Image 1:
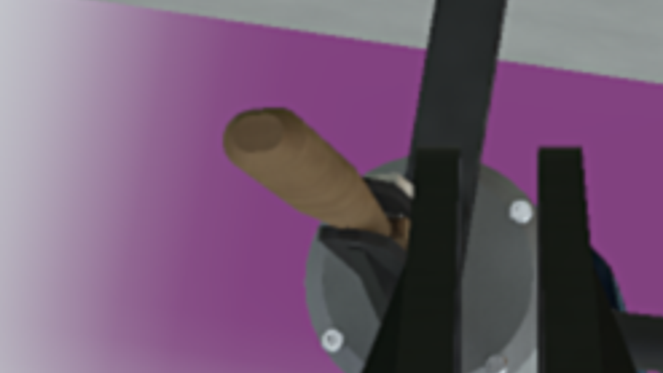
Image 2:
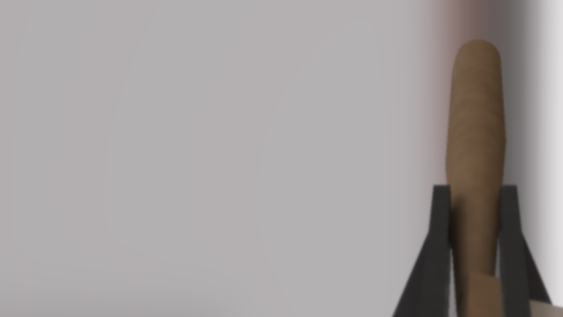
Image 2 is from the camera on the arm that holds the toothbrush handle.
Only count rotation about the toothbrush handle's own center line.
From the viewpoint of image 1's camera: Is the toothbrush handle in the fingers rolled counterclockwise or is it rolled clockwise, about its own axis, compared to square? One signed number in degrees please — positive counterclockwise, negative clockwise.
13

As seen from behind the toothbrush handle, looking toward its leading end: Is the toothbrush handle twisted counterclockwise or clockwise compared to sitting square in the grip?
Clockwise

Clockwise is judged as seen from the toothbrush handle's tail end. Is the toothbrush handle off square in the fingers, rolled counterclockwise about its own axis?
No

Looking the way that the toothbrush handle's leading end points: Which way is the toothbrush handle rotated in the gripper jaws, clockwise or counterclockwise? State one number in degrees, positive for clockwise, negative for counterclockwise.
13

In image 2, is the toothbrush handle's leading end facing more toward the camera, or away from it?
Away
